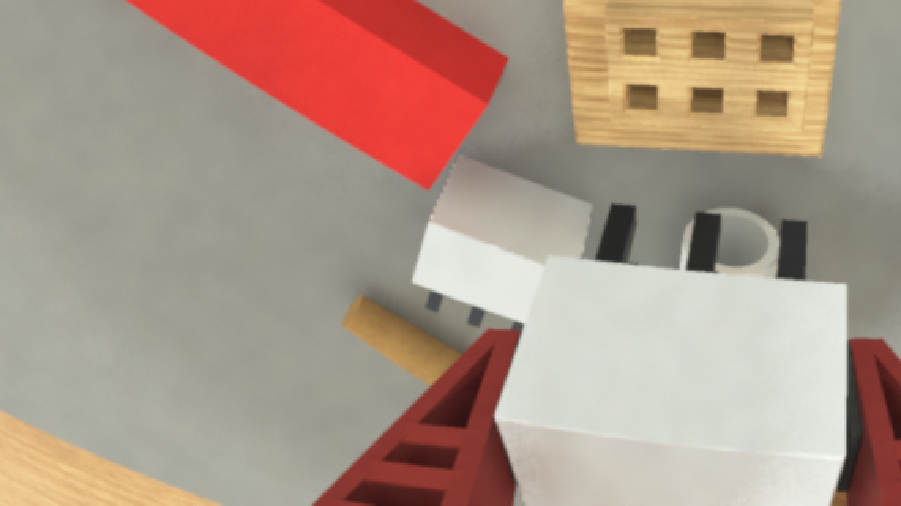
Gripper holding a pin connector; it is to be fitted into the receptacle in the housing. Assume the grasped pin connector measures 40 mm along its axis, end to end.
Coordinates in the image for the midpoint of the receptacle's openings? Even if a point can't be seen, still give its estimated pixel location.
[707, 75]
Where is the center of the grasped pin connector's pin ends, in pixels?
[707, 251]
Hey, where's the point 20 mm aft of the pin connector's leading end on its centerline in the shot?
[690, 361]
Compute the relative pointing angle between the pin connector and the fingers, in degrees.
8°
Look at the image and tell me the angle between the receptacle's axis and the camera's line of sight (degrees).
35°
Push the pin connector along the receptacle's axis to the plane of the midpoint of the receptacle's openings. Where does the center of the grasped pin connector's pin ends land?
[720, 93]
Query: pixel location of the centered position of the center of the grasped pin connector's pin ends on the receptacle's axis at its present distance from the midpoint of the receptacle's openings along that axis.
[691, 231]
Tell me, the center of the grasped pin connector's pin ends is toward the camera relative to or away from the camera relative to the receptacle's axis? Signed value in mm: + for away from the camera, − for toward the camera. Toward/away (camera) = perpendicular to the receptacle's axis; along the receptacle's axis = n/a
3.7
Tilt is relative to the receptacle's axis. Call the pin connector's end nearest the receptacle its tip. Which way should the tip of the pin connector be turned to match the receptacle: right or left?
Left
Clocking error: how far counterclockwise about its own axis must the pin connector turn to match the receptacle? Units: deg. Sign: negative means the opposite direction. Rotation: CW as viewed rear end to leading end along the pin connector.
0
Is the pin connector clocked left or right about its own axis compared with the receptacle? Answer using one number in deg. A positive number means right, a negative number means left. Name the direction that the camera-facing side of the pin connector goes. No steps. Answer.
0
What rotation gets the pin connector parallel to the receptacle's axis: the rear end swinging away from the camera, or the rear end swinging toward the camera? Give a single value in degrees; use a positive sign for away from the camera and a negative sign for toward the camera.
0
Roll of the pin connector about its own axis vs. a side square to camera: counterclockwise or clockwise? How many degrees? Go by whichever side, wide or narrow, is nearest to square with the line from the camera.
Counterclockwise, 5°
